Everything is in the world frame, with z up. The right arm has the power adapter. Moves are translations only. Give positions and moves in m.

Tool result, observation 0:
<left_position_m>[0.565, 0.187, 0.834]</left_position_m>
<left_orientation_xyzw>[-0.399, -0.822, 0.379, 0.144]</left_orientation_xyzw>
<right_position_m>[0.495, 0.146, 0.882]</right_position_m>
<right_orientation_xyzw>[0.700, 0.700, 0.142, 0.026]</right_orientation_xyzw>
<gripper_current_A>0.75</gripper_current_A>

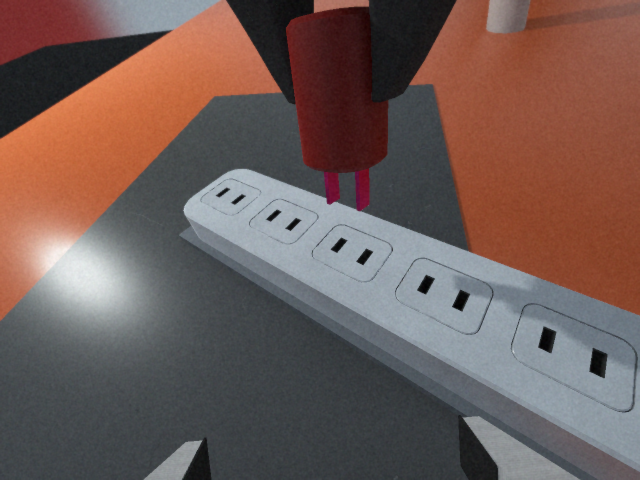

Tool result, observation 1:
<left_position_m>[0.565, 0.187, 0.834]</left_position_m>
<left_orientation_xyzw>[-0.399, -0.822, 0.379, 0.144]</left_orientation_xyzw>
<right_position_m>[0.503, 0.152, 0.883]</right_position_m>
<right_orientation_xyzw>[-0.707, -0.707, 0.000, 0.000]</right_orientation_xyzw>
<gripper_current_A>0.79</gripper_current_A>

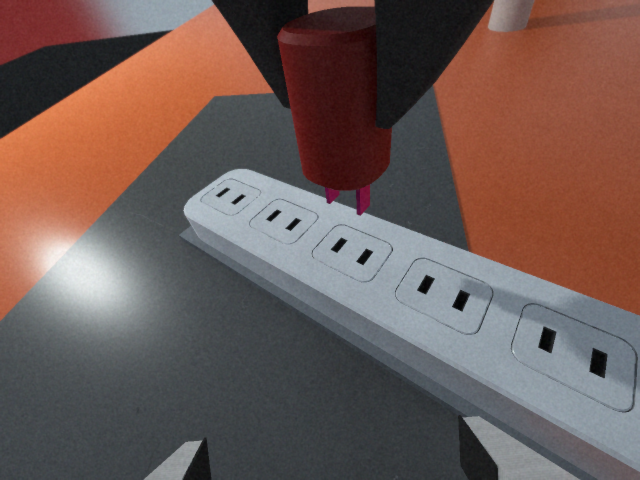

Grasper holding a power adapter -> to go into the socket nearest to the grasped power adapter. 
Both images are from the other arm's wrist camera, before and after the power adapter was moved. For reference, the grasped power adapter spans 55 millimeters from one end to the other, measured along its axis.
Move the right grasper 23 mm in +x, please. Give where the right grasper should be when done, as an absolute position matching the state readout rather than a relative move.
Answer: [0.526, 0.152, 0.883]

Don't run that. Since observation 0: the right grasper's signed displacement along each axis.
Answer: [0.008, 0.006, 0.001]

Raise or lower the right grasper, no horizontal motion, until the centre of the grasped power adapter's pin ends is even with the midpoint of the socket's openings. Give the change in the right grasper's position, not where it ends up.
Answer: [0.000, 0.000, -0.025]

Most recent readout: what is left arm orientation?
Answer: [-0.399, -0.822, 0.379, 0.144]
